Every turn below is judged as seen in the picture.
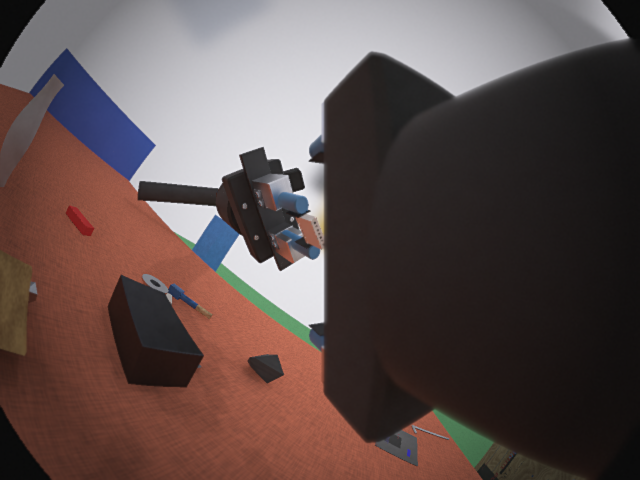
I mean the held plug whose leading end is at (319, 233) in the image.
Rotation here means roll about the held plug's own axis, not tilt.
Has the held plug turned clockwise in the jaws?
no
